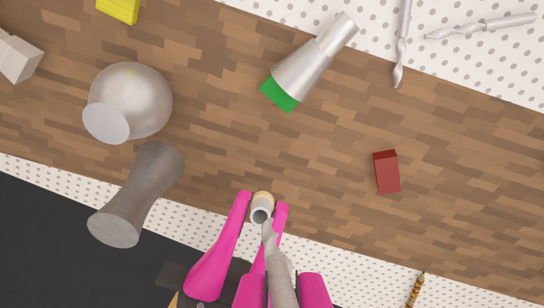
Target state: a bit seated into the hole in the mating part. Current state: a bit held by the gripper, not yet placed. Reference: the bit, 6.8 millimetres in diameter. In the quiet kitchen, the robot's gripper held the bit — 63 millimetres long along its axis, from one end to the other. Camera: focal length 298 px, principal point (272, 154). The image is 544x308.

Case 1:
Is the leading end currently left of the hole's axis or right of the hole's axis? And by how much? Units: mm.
4 mm right
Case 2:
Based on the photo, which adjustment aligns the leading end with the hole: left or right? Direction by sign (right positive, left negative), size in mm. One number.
-4
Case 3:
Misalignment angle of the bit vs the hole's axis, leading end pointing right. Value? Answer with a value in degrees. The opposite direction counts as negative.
-6
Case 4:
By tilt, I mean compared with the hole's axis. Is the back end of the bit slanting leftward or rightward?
It slants rightward.
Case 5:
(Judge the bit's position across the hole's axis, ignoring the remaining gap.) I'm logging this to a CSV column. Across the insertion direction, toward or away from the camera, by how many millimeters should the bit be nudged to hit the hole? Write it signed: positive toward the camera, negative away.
-2
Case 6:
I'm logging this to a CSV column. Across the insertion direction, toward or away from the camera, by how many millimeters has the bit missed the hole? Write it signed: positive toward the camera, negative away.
2
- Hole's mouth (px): (260, 217)
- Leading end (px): (267, 223)
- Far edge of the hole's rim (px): (259, 224)
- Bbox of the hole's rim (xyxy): [252, 209, 267, 224]
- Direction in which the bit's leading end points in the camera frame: [-0.09, -0.13, 0.99]
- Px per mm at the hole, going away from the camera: 2.1
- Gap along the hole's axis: 11 mm
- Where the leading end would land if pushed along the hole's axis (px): (268, 214)
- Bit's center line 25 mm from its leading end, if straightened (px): (265, 249)
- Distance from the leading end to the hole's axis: 4 mm
